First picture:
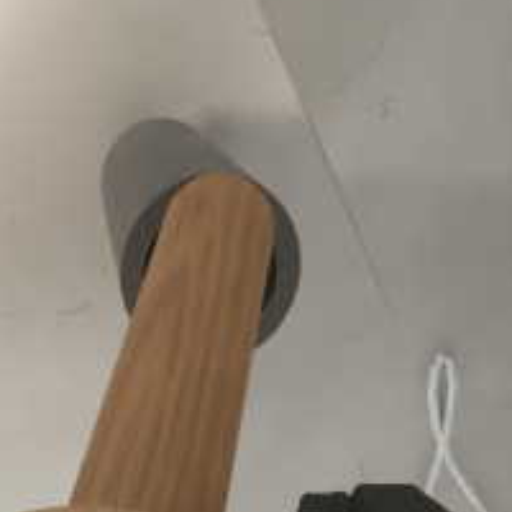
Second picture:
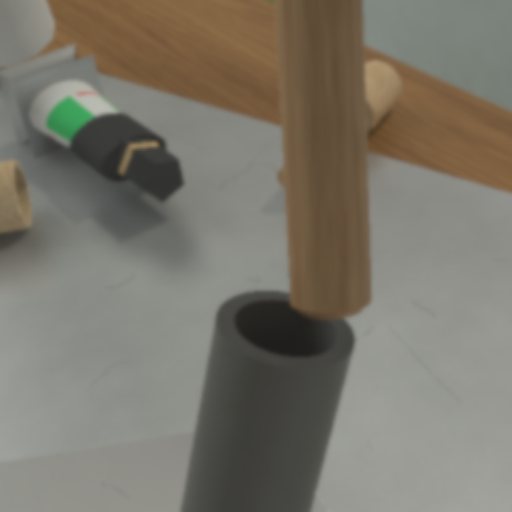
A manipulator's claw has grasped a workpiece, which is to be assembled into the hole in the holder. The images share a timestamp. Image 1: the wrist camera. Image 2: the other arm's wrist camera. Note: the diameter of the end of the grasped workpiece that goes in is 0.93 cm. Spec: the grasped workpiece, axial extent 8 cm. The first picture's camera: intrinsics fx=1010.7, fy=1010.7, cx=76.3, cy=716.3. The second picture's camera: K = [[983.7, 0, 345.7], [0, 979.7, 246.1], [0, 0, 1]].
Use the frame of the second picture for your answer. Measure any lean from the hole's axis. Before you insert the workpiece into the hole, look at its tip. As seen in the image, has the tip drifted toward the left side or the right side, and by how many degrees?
The right side, 15.0 degrees
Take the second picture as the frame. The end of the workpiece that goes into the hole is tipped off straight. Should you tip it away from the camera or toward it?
away
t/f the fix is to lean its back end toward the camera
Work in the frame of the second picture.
true
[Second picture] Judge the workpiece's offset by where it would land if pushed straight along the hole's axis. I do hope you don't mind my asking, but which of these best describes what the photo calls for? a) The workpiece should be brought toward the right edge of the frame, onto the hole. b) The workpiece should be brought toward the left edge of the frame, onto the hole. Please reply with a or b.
b
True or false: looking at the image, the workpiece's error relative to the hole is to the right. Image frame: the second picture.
True
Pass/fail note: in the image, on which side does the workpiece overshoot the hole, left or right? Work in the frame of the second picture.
Right
